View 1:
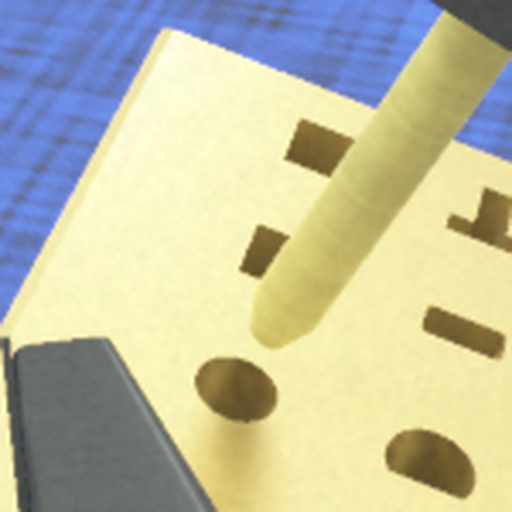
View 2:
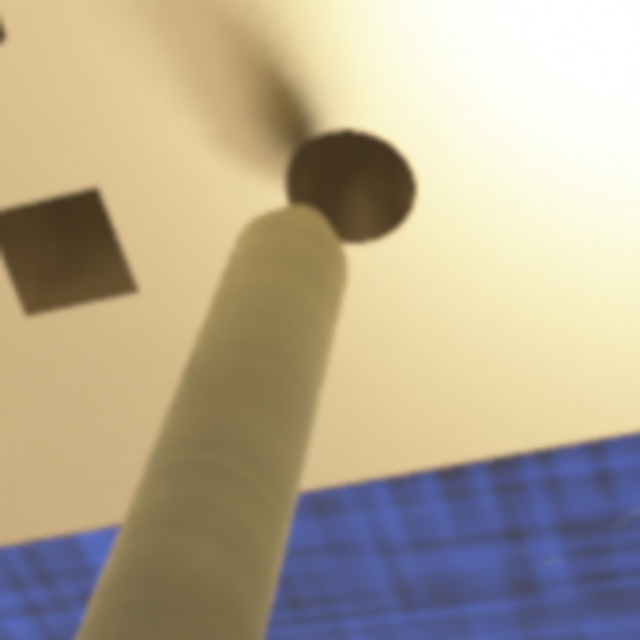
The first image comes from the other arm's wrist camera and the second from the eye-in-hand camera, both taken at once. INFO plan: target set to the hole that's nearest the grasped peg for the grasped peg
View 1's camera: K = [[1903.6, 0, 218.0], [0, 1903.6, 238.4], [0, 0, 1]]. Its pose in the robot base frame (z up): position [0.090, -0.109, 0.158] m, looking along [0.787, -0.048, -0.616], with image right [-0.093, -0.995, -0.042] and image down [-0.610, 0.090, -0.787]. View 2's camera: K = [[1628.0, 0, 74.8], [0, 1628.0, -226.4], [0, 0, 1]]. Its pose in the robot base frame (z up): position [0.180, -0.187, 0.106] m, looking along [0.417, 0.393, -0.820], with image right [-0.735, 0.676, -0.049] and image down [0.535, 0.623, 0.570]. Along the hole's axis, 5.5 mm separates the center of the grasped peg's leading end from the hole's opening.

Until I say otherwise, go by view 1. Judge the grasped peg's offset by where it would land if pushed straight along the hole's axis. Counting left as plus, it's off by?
-0.7 mm
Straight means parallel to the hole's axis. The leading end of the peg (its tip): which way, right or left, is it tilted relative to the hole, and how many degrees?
Left, 10°
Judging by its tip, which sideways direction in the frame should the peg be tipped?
Right
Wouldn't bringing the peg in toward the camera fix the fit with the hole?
Yes
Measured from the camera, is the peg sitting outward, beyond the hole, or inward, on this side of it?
Outward
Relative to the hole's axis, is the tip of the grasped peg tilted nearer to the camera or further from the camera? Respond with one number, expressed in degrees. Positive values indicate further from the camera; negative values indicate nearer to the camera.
-3
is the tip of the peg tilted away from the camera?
no
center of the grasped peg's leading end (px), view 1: (267, 333)
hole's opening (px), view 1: (236, 388)
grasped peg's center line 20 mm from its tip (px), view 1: (367, 191)
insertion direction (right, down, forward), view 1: [-0.26, 0.71, 0.66]
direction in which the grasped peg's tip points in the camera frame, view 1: [-0.43, 0.66, 0.61]
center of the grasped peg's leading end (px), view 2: (299, 235)
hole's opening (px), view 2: (350, 187)
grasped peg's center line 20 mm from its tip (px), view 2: (244, 408)
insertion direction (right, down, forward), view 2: [0.17, -0.30, 0.94]
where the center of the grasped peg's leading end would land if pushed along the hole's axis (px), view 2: (302, 186)
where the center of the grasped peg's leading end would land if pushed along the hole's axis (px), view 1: (252, 371)
